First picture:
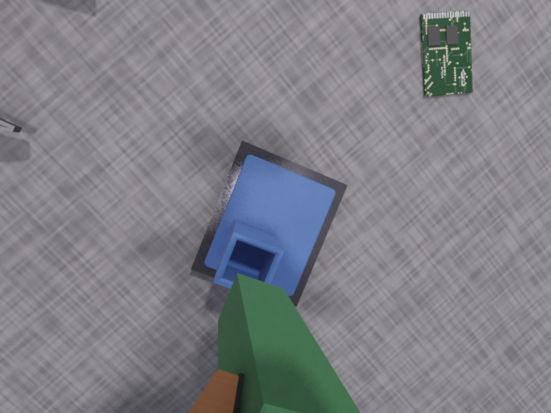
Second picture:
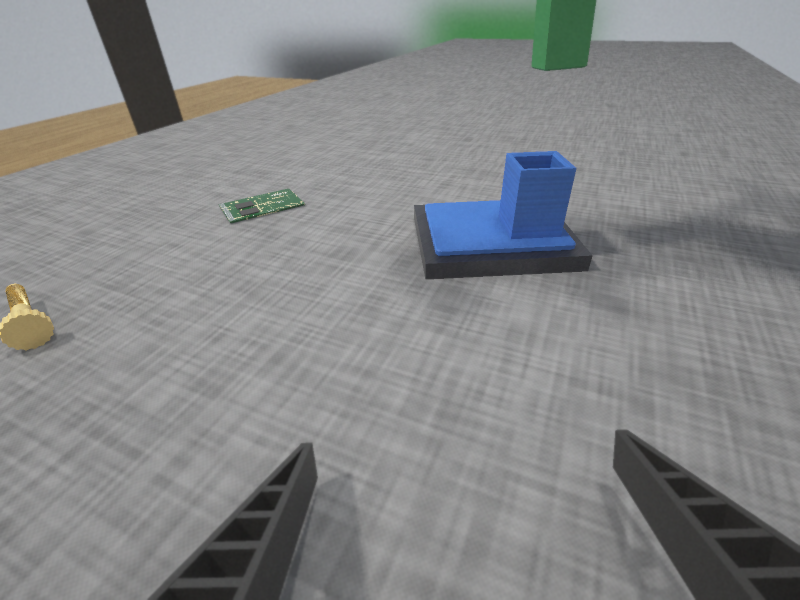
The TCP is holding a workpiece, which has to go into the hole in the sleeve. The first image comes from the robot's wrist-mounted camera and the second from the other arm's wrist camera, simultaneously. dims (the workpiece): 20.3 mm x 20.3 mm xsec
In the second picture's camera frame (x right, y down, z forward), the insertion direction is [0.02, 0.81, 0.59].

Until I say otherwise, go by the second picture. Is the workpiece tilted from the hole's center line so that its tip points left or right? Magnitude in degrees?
4 degrees right
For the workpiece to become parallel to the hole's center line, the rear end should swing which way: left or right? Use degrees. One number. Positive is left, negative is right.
-4
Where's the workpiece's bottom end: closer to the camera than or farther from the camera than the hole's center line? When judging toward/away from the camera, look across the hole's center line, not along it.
Farther
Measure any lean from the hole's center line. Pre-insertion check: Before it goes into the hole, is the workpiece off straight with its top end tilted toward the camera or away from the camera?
Its top end is tilted 3° away from the camera.
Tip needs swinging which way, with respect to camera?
Away from the camera.
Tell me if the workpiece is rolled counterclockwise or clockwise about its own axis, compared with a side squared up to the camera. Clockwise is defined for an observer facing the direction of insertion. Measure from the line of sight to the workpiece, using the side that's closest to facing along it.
Counterclockwise
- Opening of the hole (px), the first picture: (248, 266)
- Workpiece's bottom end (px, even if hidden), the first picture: (251, 303)
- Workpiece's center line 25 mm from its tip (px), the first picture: (259, 334)
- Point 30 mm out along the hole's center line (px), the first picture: (249, 286)
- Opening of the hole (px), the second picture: (539, 160)
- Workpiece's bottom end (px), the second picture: (557, 68)
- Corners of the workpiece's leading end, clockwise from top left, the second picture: (533, 68), (569, 65), (584, 67), (545, 71)
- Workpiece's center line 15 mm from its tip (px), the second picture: (561, 32)
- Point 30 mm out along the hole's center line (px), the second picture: (549, 101)
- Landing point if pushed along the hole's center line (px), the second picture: (541, 159)
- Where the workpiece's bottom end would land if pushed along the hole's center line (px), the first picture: (249, 269)
